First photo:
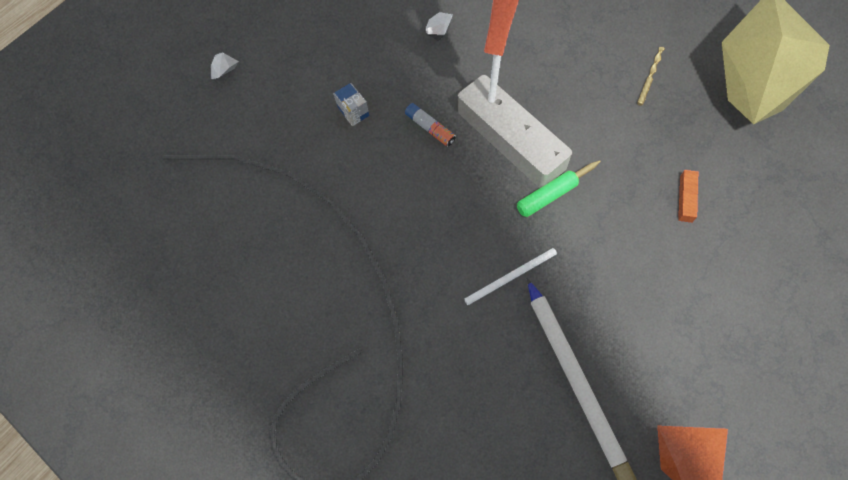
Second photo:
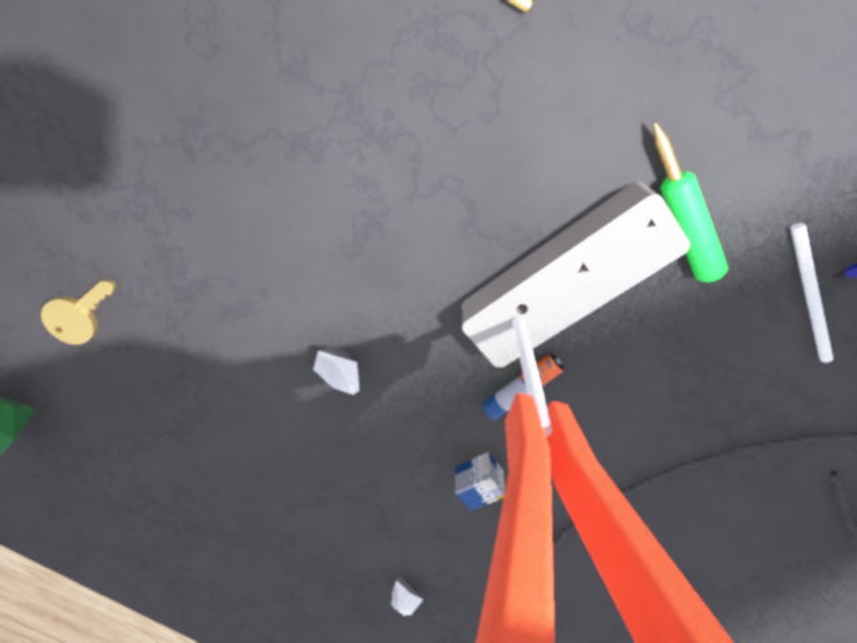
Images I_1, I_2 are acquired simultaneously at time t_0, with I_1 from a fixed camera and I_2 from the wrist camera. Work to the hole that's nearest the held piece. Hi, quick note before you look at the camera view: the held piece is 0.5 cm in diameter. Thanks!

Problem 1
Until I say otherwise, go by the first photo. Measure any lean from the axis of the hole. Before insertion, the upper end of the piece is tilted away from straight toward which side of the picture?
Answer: Right
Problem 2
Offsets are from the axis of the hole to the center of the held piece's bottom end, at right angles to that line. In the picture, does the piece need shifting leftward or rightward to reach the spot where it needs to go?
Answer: It needs shifting rightward.
